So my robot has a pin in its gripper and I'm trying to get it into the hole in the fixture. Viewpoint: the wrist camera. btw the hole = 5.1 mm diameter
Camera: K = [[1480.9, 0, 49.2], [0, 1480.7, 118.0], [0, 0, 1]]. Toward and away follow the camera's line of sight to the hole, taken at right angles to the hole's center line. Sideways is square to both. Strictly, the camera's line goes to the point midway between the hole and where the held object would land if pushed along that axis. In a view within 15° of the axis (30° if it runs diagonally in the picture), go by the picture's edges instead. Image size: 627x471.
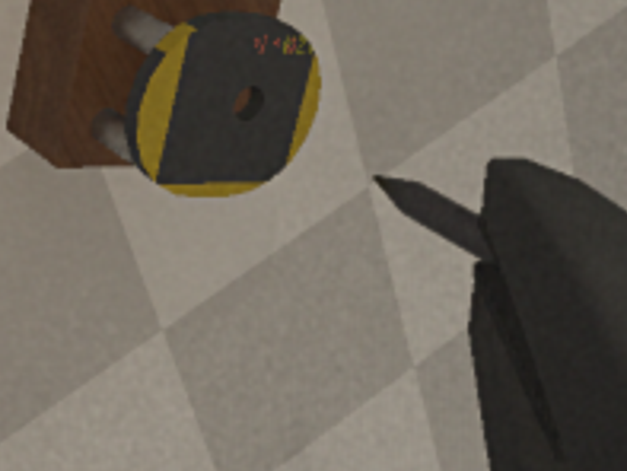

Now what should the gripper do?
It's lined up and straight, so push it straight in.

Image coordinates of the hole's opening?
[249, 103]

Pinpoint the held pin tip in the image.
[374, 177]

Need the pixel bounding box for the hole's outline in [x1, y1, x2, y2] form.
[234, 86, 263, 120]

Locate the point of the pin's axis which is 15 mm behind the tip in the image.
[460, 225]

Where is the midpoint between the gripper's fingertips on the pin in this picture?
[494, 242]

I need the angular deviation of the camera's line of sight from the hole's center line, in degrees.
44°

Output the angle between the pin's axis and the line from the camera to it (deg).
49°

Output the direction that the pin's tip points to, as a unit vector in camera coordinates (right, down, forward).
[-0.49, -0.35, 0.80]

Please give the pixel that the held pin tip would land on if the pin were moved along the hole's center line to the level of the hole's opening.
[249, 105]

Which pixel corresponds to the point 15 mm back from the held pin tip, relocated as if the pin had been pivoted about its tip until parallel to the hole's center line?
[460, 226]
